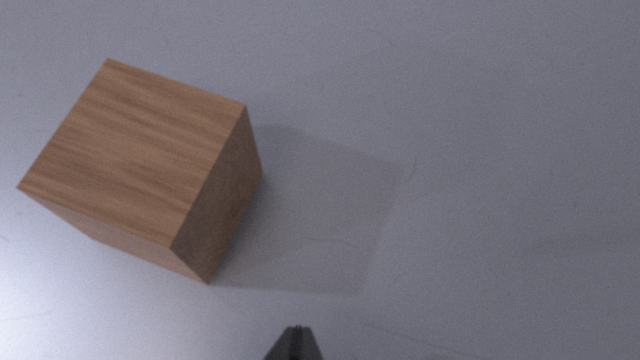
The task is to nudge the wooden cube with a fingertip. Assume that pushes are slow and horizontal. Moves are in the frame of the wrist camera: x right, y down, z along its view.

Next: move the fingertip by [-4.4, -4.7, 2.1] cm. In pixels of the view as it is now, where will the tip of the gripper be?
[174, 177]

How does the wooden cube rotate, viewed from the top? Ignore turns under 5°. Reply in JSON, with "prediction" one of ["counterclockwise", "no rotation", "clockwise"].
{"prediction": "no rotation"}

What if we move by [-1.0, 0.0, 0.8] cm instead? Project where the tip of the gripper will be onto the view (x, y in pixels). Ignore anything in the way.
[269, 324]

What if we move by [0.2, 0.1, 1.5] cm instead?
[307, 319]

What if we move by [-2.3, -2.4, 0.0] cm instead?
[223, 251]

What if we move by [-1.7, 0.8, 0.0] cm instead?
[241, 357]
